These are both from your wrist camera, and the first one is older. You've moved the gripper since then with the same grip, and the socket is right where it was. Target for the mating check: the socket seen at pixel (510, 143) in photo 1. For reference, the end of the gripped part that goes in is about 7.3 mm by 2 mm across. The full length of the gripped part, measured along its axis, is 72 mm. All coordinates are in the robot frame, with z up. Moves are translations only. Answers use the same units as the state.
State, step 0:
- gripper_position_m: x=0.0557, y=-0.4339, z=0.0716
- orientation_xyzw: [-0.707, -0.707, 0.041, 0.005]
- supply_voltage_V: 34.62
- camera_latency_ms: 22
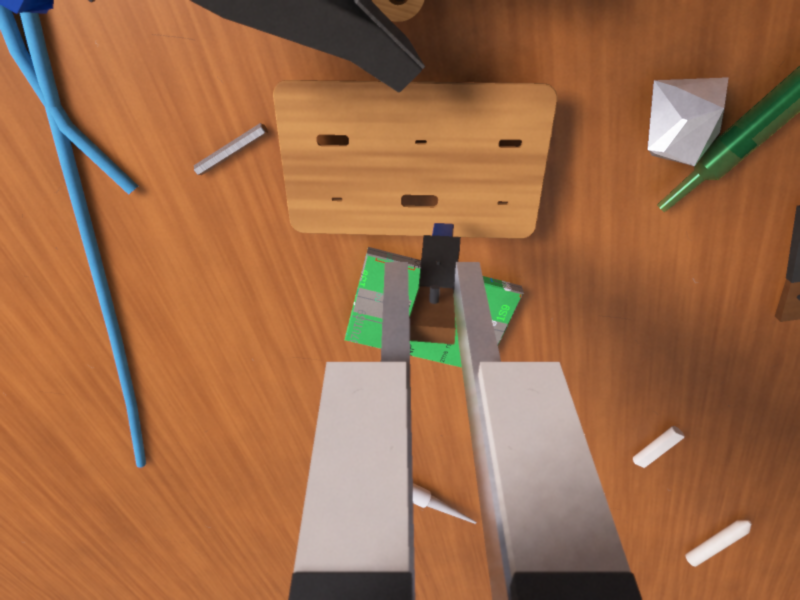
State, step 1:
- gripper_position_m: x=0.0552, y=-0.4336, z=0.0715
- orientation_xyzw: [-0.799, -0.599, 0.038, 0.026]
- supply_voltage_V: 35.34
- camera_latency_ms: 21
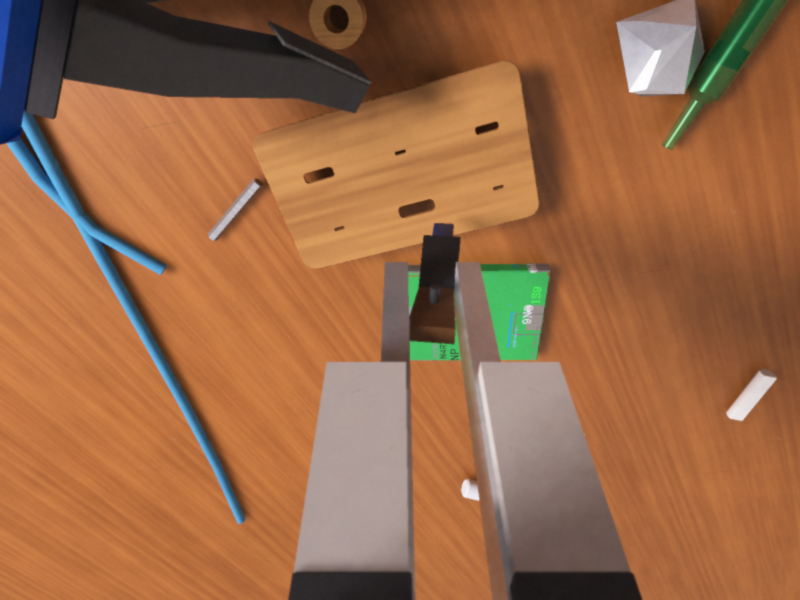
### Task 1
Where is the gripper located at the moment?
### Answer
x=0.0552, y=-0.4336, z=0.0715
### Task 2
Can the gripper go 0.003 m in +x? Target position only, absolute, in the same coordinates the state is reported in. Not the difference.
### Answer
x=0.0582, y=-0.4336, z=0.0715
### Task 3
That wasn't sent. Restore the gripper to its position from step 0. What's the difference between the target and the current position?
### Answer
x=0.0005, y=-0.0003, z=0.0001
